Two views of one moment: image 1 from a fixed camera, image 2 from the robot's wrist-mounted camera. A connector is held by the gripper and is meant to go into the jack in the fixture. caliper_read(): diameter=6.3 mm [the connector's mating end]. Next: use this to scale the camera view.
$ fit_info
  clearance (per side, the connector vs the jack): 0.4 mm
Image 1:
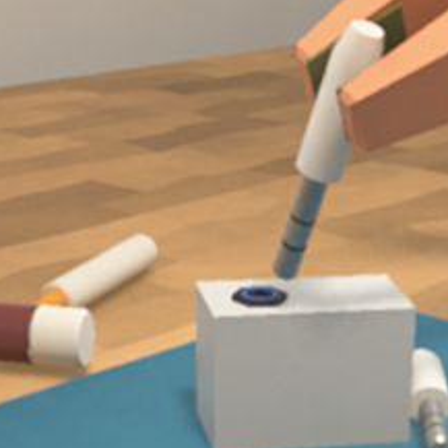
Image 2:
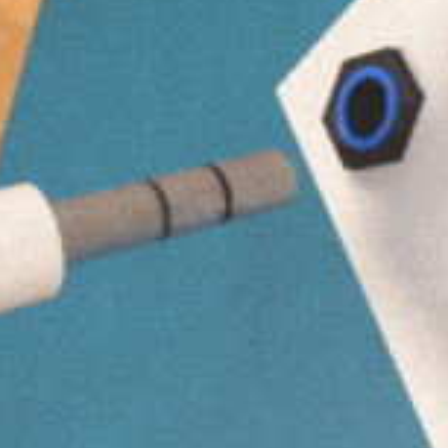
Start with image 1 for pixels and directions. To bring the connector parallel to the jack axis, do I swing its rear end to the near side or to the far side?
Far side

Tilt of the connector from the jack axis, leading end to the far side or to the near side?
Far side

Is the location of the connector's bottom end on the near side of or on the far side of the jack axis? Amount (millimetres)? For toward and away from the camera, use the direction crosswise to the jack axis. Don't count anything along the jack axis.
7.6 mm to the near side

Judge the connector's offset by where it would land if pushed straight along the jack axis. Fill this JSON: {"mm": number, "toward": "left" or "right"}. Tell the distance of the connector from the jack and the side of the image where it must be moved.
{"mm": 5.9, "toward": "left"}

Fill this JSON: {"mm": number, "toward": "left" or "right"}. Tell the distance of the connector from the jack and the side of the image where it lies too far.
{"mm": 5.9, "toward": "right"}
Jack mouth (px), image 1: [259, 293]
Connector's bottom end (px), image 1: [283, 275]
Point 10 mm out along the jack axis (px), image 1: [260, 254]
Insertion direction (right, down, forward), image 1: [-0.04, 0.90, 0.43]
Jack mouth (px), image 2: [365, 107]
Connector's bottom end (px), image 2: [285, 175]
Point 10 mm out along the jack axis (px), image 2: [298, 90]
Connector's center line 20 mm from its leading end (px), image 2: [125, 217]
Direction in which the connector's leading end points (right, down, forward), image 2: [0.85, -0.14, 0.51]
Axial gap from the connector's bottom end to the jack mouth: 7.1 mm
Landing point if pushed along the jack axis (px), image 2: [332, 185]
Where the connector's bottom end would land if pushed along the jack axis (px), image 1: [283, 303]

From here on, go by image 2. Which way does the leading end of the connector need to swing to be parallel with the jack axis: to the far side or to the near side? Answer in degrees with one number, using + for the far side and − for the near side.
3.1

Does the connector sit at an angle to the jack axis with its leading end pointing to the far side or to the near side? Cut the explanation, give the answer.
Near side
